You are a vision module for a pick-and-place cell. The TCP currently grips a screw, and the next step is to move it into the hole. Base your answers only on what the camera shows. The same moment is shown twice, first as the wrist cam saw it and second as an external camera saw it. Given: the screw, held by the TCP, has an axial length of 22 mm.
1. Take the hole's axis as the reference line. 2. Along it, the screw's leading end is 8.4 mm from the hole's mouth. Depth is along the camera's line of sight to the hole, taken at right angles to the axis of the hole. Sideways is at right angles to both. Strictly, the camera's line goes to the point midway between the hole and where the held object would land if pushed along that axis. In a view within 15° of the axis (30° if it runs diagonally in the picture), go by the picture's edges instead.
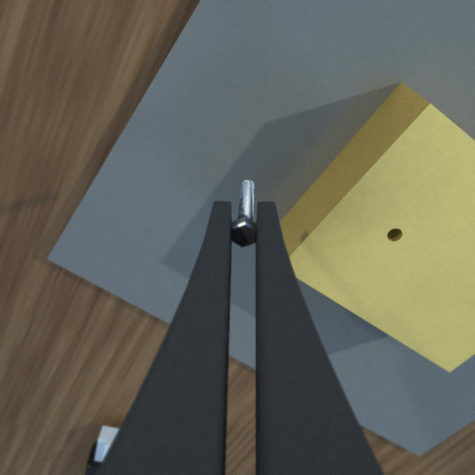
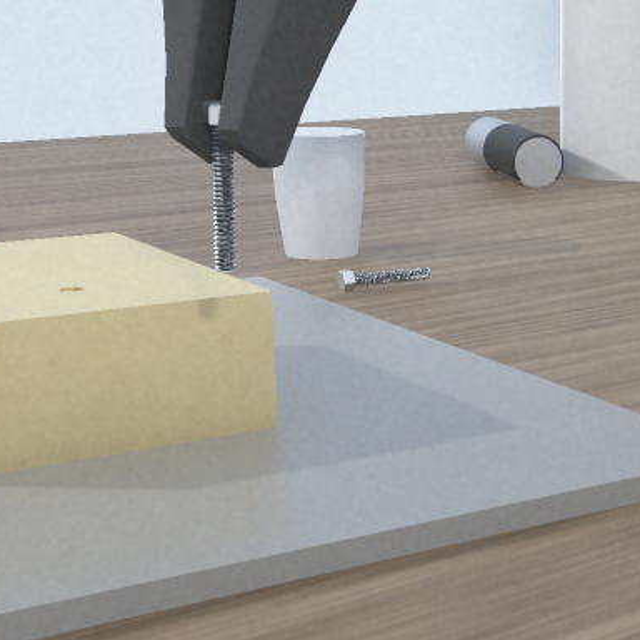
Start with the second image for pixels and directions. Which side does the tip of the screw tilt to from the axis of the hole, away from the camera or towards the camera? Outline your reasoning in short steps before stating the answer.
If it were straight, the screw would be seen about 80° from end-on
It's seen about 78° from end-on
Its rear end leans 80 - 78 = 2° towards the camera, so its tip points away from the camera
Answer: Away
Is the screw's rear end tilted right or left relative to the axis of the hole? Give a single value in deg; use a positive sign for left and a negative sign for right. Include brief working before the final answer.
Tip at (225, 270)
10 mm back along its center line: (223, 197)
If it were straight, that would be at (221, 197)
The difference has a component of 2.0 px right
At about 7.63 px/mm, that's 2.0 / 7.63 = 0.3 mm
Its rear end leans asin(0.3 / 10) = 2° that way, so its tip points left
Answer: -2
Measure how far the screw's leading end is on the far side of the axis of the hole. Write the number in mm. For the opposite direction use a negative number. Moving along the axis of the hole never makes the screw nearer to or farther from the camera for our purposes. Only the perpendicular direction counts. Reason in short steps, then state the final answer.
The second image: tip at (225, 270), hole at (71, 289)
The first image: tip at (248, 185), hole at (394, 235)
Let g be the gap along the axis, d the offset away from the second image's camera, and s the offset to the right in the second image
s ≈ 21.6 mm
In the second image it looks 1.5 mm out along the axis: 0.98 g + 0.19 d - 0.01 s = 1.5
In the first image it looks -23.9 mm out along the axis: 0.57 g + 0.82 d + 0.01 s = -23.9
Solving: g = 8.6 mm, d = -35.4 mm
Answer: -35.4
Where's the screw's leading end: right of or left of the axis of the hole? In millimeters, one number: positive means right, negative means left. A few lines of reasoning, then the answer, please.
Tip at (225, 270), hole at (71, 289)
Gap along the axis ≈ 8.4 mm
Pushed straight in, it lands at (229, 331)
Its miss has a component of 153.7 px right
Scale that way ≈ 7.13 px/mm
Offset = 153.7 / 7.13 = 21.6 mm
Answer: +21.6
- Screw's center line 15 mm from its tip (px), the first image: (245, 216)
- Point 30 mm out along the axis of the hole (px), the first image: (436, 311)
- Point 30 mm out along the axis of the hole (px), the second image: (55, 89)
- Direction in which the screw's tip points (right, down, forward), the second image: [-0.05, 0.95, 0.31]
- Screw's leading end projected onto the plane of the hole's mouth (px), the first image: (248, 171)
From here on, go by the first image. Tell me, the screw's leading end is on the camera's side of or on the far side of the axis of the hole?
Camera's side
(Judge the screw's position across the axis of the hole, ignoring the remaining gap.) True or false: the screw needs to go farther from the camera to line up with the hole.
True
